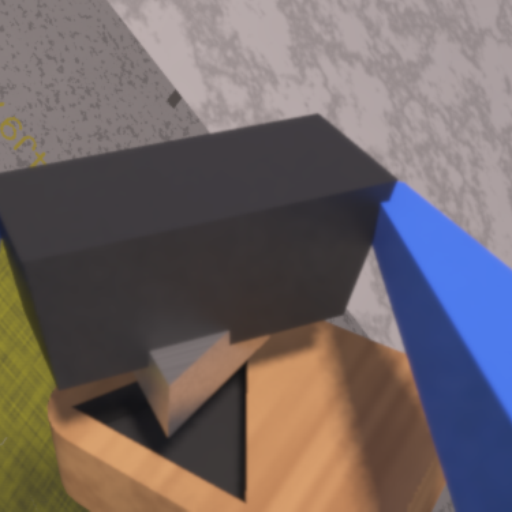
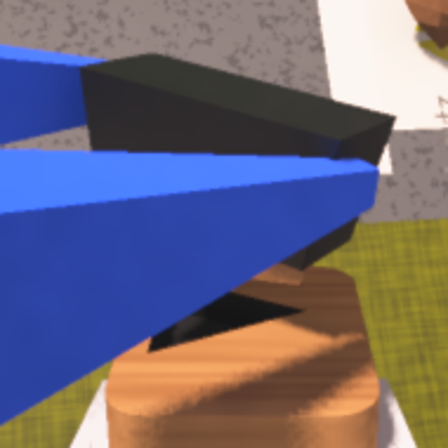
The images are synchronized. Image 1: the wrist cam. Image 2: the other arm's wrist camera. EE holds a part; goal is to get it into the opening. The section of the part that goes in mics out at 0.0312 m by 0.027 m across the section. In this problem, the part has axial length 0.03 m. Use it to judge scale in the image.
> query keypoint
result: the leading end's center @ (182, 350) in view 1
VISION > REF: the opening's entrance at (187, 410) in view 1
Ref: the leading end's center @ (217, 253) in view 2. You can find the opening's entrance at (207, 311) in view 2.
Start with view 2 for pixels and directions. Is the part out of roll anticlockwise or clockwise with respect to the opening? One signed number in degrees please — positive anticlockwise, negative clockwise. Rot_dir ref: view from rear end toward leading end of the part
-32.5

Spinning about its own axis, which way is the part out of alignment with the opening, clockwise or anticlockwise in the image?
It's out clockwise.

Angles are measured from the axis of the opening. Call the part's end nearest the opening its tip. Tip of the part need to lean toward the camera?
Yes

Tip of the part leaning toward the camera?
No

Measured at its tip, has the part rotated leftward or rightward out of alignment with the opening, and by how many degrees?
Leftward, 6.3°

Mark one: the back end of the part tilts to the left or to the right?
right

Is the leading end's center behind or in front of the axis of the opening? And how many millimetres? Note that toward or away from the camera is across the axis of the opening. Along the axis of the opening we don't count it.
Behind, 1 mm

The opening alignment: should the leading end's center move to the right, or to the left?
Left
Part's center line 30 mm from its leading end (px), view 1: (189, 180)
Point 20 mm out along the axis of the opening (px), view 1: (179, 316)
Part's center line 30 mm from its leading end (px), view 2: (233, 92)
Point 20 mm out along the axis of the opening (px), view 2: (204, 207)
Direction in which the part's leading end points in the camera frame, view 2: [-0.11, 0.93, 0.35]
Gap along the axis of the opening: 11 mm
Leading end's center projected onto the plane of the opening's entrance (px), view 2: (218, 307)
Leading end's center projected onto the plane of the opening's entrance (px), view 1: (185, 398)
